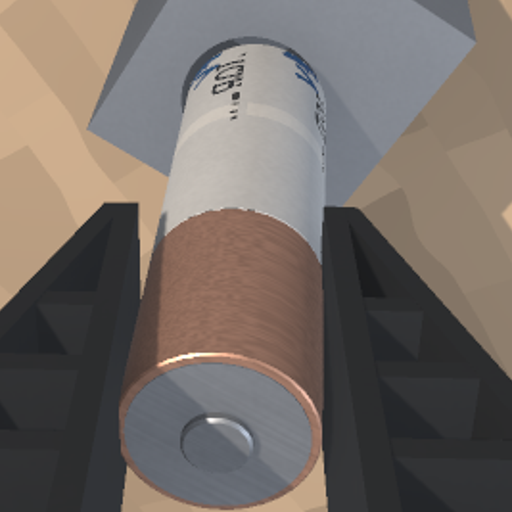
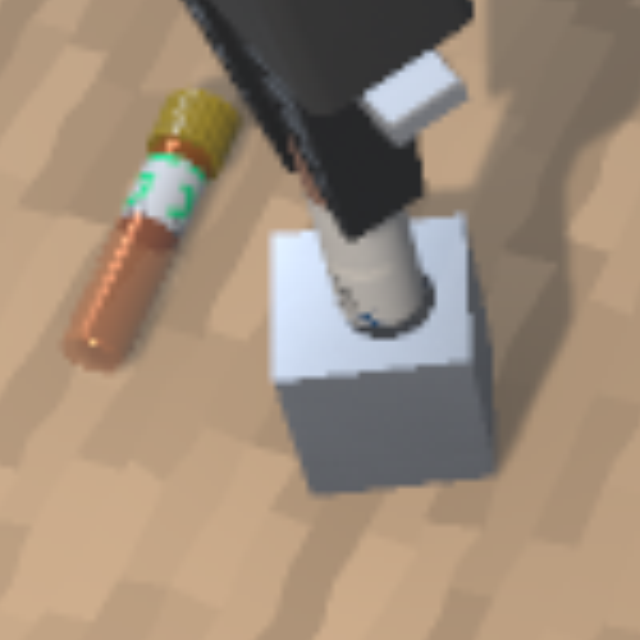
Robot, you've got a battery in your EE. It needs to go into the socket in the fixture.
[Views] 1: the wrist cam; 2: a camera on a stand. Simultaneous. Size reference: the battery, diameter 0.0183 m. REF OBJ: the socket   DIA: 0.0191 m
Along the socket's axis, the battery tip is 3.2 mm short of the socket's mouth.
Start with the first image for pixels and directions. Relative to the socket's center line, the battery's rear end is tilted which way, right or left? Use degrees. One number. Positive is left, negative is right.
-0.7

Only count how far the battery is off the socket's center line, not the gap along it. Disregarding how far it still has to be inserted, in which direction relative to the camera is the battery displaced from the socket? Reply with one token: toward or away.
toward

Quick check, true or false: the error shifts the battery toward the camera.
True
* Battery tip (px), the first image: [256, 108]
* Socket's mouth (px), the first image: [251, 103]
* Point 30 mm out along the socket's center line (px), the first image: [234, 219]
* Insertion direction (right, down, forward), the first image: [0.09, -0.58, 0.81]
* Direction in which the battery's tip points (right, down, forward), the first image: [0.08, -0.58, 0.81]
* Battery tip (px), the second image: [380, 291]
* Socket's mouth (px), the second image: [388, 299]
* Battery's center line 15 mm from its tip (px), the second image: [369, 249]
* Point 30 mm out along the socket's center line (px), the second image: [367, 216]
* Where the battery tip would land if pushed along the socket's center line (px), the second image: [382, 299]
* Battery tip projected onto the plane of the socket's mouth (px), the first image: [257, 97]

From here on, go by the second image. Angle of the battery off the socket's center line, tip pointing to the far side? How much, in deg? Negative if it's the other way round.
-0.6
